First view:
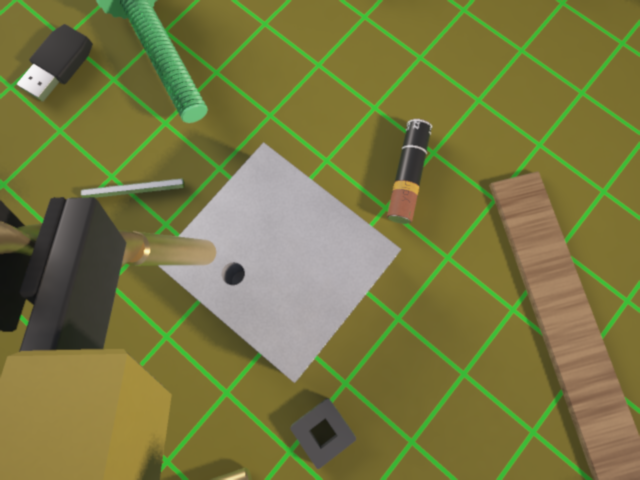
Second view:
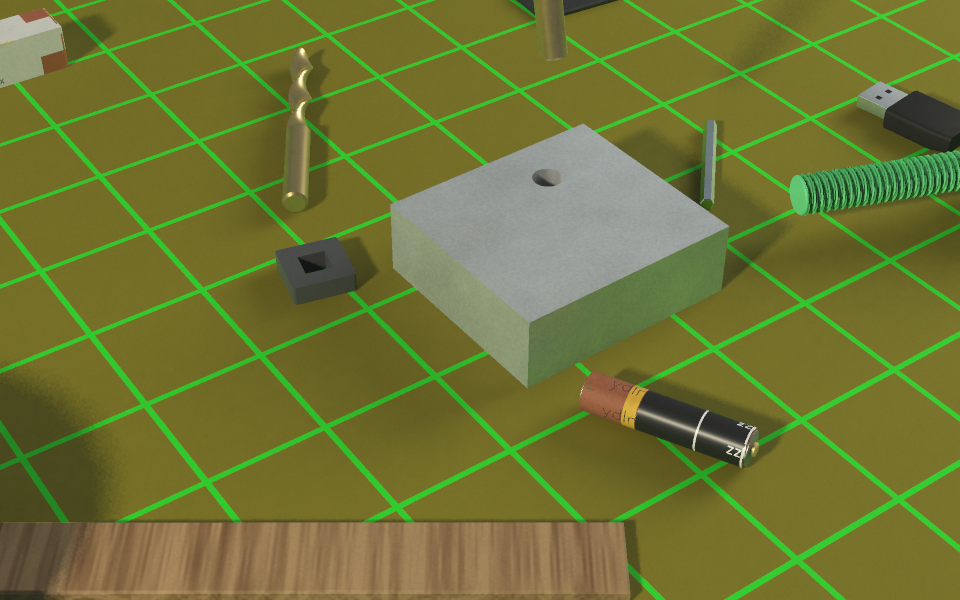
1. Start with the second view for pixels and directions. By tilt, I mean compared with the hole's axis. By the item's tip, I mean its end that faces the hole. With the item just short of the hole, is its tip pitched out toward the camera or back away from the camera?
Out toward the camera

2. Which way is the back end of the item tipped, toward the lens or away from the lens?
Away from the lens

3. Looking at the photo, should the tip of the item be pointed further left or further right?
It should be pointed further left.

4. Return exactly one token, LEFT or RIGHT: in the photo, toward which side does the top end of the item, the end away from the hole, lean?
LEFT

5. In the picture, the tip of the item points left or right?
right

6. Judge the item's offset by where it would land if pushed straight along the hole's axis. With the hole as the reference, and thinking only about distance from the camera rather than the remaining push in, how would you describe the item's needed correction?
Closer to the camera

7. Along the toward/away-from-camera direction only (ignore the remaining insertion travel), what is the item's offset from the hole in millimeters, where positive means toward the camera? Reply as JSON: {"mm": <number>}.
{"mm": -1}
